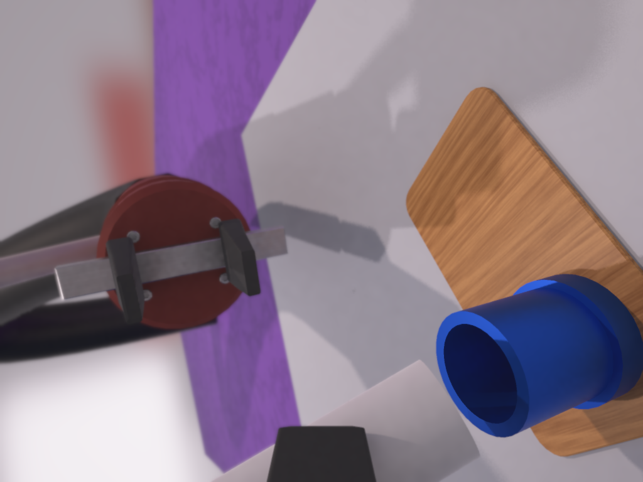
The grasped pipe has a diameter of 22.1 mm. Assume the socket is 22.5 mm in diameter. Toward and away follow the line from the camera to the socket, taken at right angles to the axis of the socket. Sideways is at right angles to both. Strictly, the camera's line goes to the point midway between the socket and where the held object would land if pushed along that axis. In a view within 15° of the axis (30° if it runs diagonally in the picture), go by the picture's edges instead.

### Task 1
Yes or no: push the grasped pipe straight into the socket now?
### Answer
No. Swing the grasped pipe's rear end 9 degrees up in the image and 26 degrees toward the camera, pivoting on its leading end. Move the grasped pipe 4 mm up in the image. Then guide it straight in.
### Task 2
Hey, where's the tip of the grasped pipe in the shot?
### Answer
(447, 406)
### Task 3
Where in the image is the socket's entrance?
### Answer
(476, 372)
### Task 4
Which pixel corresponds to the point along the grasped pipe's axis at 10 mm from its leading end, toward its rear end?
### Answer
(407, 430)
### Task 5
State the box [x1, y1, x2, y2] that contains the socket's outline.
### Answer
[443, 323, 516, 423]
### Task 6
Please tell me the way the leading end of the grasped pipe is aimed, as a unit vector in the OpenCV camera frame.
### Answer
[0.87, -0.49, 0.06]
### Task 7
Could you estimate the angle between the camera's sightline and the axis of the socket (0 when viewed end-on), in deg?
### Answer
53
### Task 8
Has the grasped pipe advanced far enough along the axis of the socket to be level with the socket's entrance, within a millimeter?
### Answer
No
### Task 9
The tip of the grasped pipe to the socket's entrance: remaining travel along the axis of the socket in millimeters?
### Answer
11 mm
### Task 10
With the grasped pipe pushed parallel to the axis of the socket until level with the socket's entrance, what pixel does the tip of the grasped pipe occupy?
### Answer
(485, 391)
